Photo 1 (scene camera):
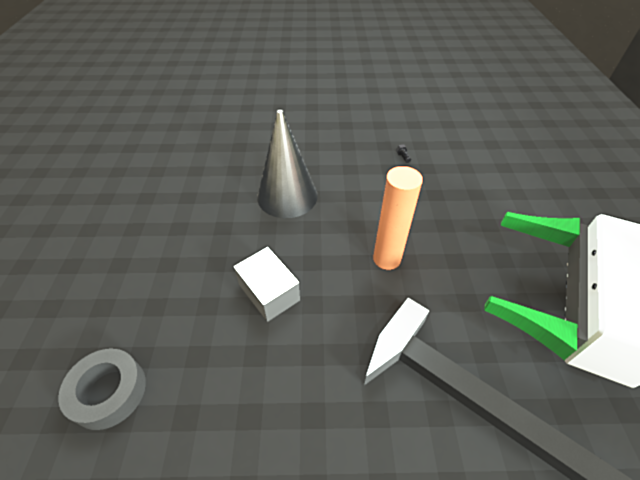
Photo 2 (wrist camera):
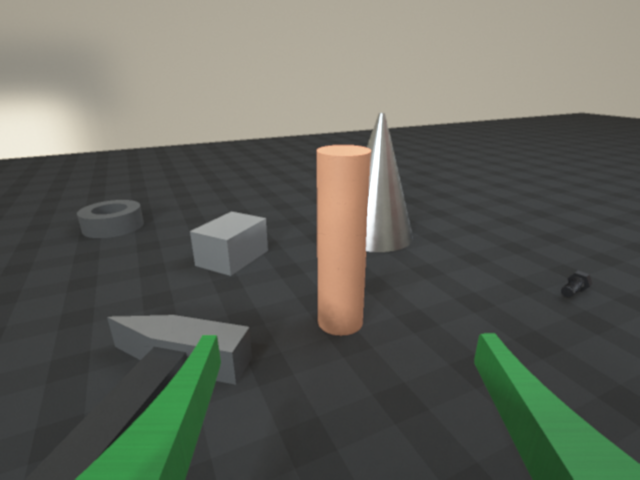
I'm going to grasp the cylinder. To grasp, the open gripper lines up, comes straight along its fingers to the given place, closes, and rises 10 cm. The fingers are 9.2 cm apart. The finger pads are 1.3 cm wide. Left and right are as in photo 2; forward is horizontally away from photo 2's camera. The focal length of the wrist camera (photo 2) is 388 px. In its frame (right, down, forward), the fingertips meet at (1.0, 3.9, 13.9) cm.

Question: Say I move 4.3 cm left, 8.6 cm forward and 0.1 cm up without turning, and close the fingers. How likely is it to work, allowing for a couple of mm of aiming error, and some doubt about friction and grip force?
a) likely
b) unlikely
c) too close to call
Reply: b

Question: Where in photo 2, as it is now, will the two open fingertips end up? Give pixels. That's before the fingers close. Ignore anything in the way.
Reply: (178, 244) and (343, 243)

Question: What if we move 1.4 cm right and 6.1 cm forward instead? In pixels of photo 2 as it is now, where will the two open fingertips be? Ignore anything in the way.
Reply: (276, 267) and (460, 267)

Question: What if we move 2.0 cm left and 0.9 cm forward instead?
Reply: (172, 332) and (414, 331)

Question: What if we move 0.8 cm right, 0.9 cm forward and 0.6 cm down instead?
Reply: (246, 346) and (485, 345)

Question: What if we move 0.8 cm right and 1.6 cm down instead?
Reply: (244, 382) and (490, 381)
